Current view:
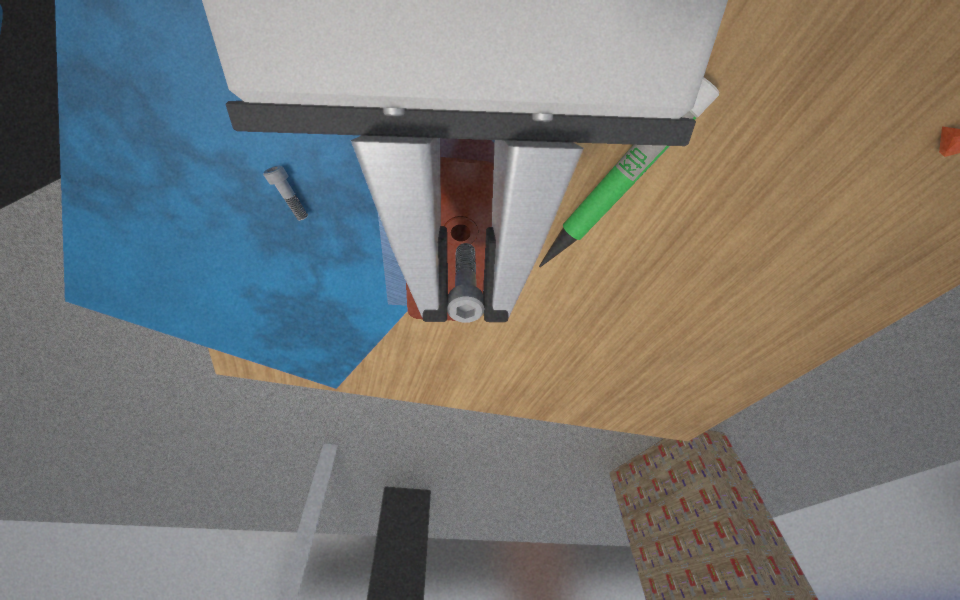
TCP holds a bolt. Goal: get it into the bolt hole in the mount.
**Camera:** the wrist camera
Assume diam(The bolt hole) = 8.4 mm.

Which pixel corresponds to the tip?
[465, 250]
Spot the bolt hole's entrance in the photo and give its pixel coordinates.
[460, 233]
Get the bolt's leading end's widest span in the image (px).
19 px
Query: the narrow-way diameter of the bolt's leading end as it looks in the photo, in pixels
15 px
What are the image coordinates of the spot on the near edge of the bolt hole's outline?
[460, 224]
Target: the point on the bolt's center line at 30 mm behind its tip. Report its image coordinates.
[465, 302]
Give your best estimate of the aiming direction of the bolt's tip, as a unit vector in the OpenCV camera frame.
[-0.03, -0.69, 0.72]
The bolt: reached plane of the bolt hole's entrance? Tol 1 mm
no
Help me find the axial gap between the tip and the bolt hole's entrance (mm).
9.0 mm
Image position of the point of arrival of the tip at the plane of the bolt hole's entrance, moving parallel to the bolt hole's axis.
[465, 238]
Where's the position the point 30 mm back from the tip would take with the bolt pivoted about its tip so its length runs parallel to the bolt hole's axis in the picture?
[465, 302]
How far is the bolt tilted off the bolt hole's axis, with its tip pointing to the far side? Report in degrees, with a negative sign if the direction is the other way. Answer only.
0
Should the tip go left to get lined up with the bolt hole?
yes
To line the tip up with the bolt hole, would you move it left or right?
left
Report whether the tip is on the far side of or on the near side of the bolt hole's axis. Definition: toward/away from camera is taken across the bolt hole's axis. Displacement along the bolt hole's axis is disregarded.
far side
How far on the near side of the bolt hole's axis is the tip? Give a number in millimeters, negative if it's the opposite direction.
-2.5
